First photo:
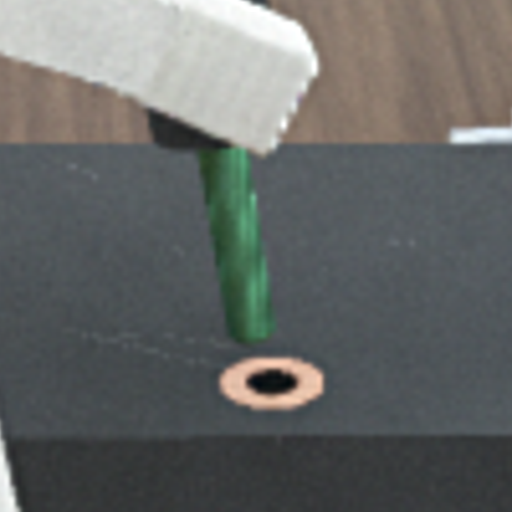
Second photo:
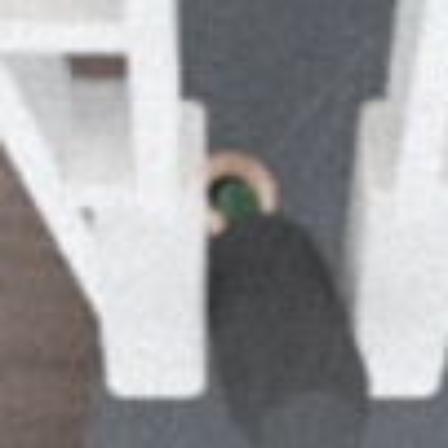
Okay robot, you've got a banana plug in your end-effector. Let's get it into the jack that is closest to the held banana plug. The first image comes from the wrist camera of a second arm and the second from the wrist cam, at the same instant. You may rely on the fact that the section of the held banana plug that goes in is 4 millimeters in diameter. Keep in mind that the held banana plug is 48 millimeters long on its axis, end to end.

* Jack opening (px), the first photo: [272, 382]
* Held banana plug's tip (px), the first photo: [253, 337]
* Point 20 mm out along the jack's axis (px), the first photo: [269, 158]
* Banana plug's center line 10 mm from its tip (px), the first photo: [234, 223]
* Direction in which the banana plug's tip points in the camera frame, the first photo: [0.12, 0.84, 0.53]
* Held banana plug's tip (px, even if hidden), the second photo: [238, 199]
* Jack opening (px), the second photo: [228, 194]
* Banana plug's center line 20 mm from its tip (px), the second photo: [264, 282]
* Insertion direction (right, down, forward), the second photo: [0.02, -0.52, 0.85]
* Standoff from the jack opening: 3.8 mm
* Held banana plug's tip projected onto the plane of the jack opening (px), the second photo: [238, 181]
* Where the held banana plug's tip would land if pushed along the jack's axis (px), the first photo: [254, 378]
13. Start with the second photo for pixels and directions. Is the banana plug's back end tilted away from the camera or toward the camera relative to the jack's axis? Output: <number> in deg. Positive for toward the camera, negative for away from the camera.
6.9
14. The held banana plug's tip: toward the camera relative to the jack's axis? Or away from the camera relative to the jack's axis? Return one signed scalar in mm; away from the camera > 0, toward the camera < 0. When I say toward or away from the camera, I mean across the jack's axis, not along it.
-1.4
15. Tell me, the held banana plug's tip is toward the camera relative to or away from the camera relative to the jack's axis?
Toward
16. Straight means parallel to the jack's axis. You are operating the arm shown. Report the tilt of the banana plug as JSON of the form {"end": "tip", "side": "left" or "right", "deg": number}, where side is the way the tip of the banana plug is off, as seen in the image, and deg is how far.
{"end": "tip", "side": "left", "deg": 6.4}
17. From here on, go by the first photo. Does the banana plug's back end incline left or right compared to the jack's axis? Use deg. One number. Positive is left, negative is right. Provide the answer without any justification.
7.8
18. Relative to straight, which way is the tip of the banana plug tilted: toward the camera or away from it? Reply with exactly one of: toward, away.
toward
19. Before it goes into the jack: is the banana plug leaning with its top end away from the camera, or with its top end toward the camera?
away
